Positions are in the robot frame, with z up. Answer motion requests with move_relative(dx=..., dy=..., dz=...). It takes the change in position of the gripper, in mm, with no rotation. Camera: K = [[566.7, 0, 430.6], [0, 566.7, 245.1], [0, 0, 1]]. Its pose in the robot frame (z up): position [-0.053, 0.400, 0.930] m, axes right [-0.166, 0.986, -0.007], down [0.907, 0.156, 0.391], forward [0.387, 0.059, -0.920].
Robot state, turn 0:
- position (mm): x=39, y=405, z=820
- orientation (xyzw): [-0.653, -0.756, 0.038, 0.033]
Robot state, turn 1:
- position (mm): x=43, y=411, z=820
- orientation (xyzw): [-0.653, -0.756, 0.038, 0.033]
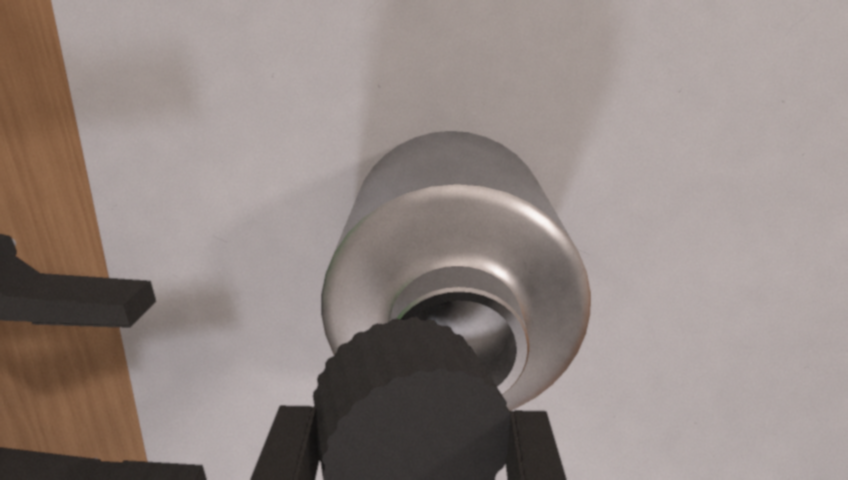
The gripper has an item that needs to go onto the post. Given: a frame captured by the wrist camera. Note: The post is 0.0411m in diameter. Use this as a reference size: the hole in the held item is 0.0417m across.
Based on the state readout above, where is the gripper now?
x=43, y=411, z=820
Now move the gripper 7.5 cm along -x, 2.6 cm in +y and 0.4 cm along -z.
move_relative(dx=-75, dy=26, dz=-4)
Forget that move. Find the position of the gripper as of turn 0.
x=39, y=405, z=820
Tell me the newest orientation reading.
[-0.653, -0.756, 0.038, 0.033]
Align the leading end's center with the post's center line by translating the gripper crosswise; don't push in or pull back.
move_relative(dx=-7, dy=15, dz=0)
